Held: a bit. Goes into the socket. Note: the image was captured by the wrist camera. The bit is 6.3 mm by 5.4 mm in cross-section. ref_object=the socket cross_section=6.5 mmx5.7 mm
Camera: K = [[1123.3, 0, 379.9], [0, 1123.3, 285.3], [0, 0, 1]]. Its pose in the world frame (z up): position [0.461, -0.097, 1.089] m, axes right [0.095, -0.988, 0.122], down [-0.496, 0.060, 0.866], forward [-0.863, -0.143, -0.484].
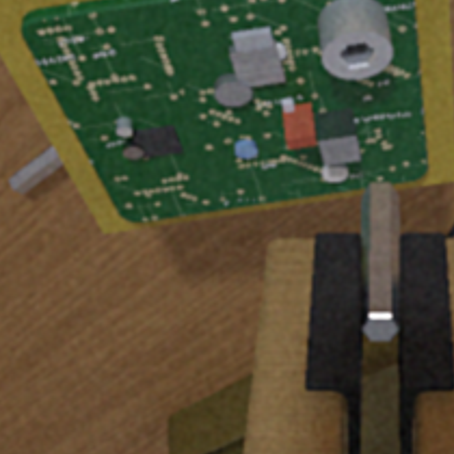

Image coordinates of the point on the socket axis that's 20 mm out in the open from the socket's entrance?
(370, 143)
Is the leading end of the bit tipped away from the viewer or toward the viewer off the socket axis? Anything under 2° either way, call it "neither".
Away
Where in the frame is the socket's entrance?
(357, 55)
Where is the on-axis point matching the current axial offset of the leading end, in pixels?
(378, 200)
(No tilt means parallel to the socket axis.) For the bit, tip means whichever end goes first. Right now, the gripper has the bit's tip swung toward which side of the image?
Right
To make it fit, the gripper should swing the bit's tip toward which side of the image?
Left
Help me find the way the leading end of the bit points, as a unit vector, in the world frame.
[-0.31, -0.15, -0.94]
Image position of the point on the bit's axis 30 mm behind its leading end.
(380, 317)
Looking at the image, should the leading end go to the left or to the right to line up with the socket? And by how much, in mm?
0 mm
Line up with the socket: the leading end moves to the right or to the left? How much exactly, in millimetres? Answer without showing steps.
0 mm
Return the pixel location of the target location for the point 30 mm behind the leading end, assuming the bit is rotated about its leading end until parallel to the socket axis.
(404, 354)
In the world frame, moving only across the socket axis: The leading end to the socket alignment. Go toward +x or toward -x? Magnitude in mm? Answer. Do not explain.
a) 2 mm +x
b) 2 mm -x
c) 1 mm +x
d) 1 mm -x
b
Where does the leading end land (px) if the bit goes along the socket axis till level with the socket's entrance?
(358, 49)
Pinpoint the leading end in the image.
(380, 194)
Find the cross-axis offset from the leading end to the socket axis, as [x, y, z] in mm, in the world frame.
[-1.7, 0.1, 0.0]
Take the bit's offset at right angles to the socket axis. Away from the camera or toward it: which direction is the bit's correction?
Away from the camera.
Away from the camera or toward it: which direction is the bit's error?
Toward the camera.
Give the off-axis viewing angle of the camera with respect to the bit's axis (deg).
37°
